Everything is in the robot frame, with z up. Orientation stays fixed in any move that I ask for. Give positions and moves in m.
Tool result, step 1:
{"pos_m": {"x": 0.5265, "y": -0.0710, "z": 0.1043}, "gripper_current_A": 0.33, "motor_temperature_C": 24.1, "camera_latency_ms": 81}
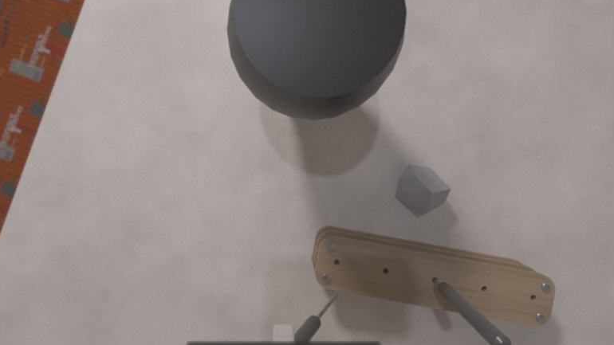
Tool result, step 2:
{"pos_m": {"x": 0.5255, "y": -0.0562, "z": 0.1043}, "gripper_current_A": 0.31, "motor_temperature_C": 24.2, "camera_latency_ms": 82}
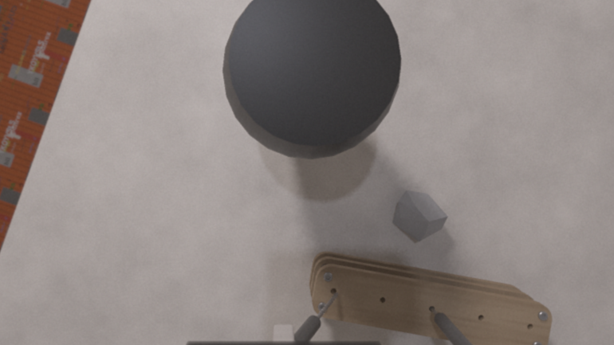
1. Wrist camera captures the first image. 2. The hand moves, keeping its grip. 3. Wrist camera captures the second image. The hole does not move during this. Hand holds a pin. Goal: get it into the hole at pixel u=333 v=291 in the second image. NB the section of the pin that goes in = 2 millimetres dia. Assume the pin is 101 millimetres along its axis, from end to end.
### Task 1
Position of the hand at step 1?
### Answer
{"x": 0.5265, "y": -0.0710, "z": 0.1043}
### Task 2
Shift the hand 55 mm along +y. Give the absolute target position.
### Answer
{"x": 0.5255, "y": -0.0012, "z": 0.1043}
